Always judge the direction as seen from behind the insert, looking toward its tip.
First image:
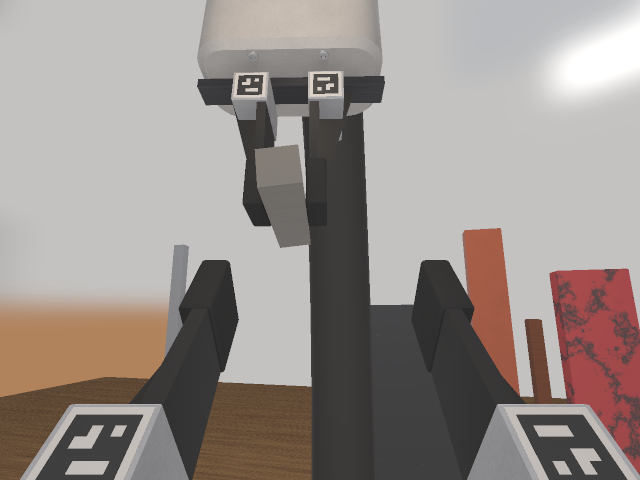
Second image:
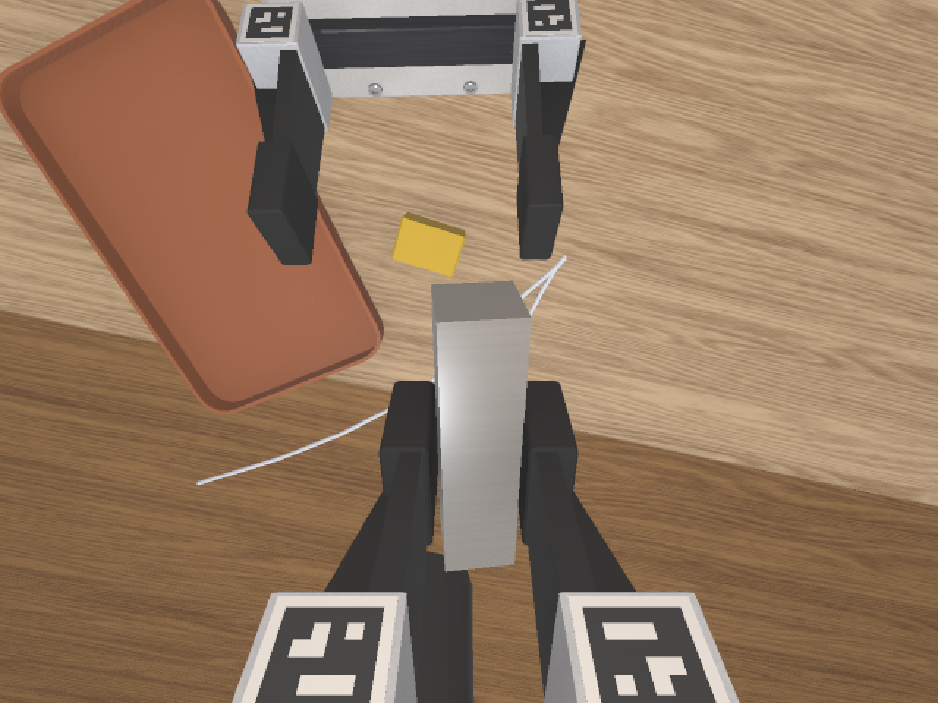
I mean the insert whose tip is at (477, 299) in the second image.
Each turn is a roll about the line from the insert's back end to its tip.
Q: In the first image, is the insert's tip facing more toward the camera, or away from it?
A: toward
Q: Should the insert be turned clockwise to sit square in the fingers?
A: no
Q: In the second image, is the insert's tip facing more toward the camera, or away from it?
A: toward
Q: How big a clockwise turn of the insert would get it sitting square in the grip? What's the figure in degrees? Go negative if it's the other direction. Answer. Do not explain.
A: -7
